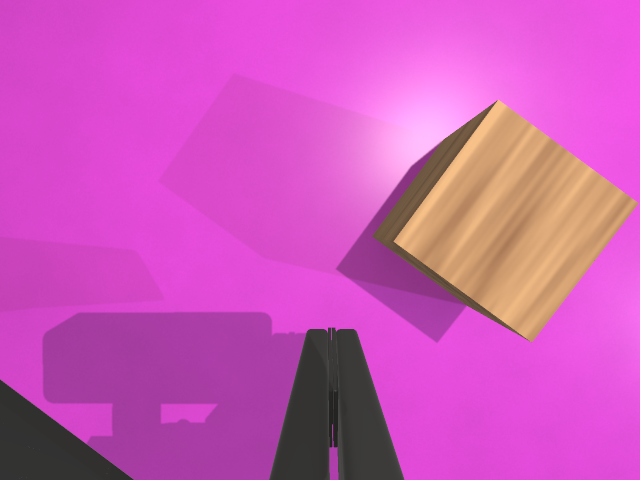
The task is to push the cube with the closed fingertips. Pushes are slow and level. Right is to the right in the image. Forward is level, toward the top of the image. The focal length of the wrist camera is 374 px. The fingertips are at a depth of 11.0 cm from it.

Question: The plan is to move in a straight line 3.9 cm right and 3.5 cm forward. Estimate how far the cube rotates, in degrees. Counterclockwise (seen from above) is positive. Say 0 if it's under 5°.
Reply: -16

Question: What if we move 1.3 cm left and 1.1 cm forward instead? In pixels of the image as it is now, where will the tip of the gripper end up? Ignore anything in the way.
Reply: (286, 314)

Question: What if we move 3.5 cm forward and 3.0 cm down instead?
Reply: (330, 231)

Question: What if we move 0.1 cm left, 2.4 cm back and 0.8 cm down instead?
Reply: (327, 419)
